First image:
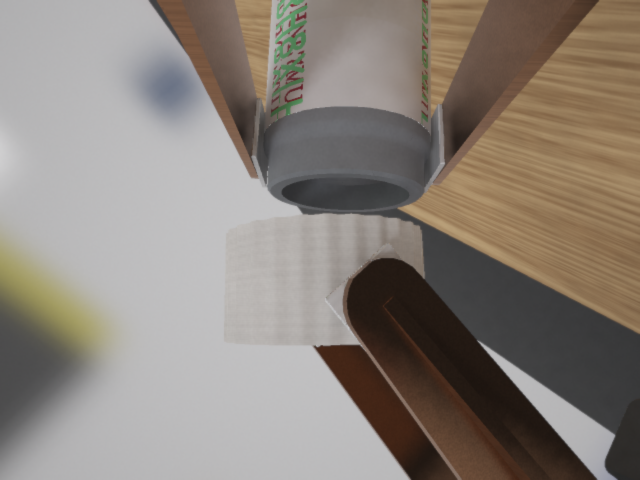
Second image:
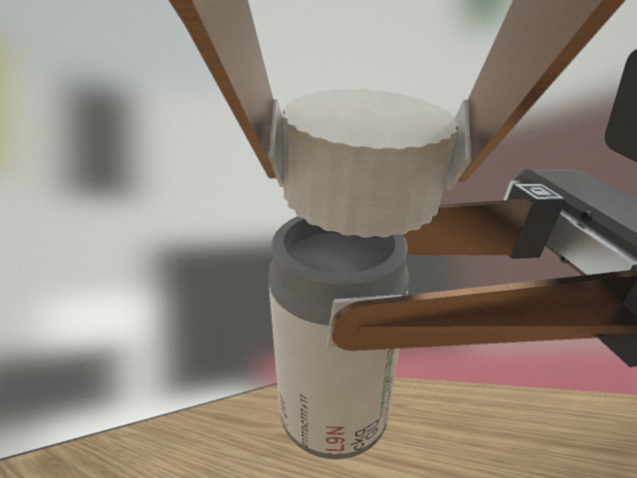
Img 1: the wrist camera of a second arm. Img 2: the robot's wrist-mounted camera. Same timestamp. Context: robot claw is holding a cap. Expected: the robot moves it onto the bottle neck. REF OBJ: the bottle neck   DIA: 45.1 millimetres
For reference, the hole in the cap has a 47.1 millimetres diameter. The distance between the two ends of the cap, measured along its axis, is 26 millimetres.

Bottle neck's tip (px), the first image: (344, 196)
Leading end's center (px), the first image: (323, 236)
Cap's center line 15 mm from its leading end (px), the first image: (324, 292)
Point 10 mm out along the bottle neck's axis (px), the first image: (343, 229)
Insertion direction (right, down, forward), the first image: [0.04, -0.99, 0.15]
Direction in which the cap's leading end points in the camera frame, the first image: [-0.02, -0.98, 0.18]
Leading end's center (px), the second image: (360, 193)
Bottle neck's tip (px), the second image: (339, 239)
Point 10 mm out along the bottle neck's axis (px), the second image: (339, 213)
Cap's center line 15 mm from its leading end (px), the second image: (365, 150)
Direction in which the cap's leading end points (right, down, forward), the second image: [-0.04, 0.81, 0.58]
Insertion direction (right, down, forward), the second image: [0.00, 0.84, 0.54]
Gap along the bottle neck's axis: 13.4 mm
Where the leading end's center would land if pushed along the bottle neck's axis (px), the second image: (358, 227)
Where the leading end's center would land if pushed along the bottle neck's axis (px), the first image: (325, 187)
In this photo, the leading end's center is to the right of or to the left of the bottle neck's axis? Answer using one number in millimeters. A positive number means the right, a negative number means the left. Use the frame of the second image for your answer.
6.3
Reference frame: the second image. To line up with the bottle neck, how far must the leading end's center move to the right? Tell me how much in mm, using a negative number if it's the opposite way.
-6.3
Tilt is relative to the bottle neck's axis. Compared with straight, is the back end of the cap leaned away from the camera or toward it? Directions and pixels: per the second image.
Toward the camera
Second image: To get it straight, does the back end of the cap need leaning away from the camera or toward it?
Away from the camera
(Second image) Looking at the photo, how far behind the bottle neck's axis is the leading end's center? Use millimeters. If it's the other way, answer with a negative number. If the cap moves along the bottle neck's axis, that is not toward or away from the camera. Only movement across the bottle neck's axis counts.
8.0
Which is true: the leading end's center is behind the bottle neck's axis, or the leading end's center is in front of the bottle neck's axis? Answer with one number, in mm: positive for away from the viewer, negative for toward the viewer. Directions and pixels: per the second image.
8.0
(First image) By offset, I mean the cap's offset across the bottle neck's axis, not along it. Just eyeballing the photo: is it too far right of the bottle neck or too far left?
It's too far left.
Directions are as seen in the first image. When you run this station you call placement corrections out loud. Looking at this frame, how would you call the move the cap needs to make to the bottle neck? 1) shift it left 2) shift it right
2
